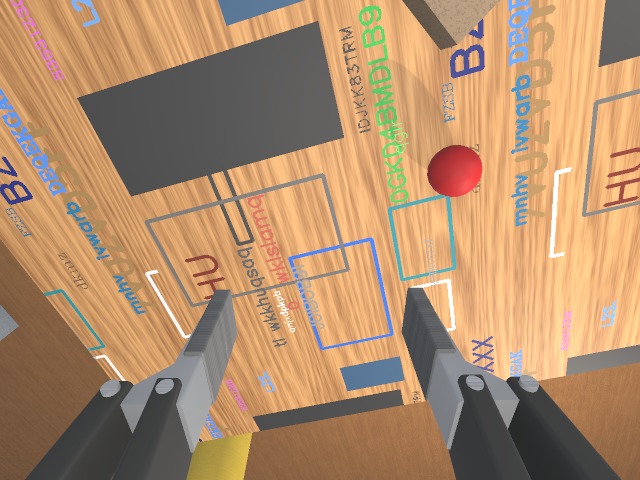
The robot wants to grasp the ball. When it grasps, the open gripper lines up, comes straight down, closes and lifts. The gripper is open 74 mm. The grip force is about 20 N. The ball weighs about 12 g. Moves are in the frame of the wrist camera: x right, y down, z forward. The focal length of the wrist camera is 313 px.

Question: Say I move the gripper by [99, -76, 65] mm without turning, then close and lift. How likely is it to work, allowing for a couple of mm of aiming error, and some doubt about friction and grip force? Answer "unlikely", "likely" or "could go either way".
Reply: could go either way

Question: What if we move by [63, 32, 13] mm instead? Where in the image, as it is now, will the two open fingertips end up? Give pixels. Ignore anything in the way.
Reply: [374, 371] and [529, 370]

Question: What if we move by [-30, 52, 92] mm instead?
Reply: [227, 354] and [329, 353]
